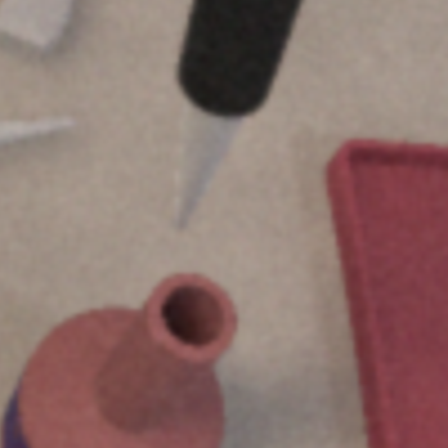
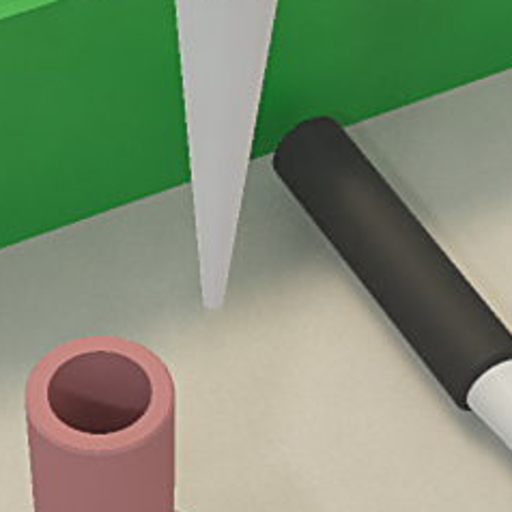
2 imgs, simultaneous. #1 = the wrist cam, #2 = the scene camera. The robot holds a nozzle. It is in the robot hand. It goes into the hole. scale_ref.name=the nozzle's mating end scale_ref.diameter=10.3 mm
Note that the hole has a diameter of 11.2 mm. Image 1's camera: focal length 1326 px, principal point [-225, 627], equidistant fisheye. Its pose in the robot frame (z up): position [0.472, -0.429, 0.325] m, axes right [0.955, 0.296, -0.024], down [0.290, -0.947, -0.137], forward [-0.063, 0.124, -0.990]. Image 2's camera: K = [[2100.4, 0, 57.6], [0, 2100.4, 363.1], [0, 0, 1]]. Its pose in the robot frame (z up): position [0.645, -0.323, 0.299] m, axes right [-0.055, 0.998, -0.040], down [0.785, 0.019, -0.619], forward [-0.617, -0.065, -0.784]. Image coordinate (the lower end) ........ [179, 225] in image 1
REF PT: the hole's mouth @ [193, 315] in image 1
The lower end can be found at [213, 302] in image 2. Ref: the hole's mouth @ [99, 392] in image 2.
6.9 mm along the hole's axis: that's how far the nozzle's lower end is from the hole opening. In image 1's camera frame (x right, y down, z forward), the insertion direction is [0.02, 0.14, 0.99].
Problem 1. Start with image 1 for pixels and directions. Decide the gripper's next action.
Tilt the nozzle's rear end 6 degrees right and 3 degrees down in the image, pivoting on its lower end. Move the nozzle 0.31 cm right and 1.33 cm down in the image. Then slide it straight in.
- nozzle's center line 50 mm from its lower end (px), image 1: [230, 54]
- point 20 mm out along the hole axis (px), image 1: [227, 269]
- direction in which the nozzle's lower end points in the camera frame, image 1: [0.13, 0.18, 0.97]
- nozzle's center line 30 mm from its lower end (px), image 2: [222, 72]
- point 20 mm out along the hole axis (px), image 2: [94, 268]
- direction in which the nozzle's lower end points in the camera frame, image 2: [0.02, 0.71, 0.71]
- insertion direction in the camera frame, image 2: [0.04, 0.62, 0.78]
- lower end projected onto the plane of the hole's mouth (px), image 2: [211, 343]
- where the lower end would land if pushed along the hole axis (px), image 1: [168, 242]
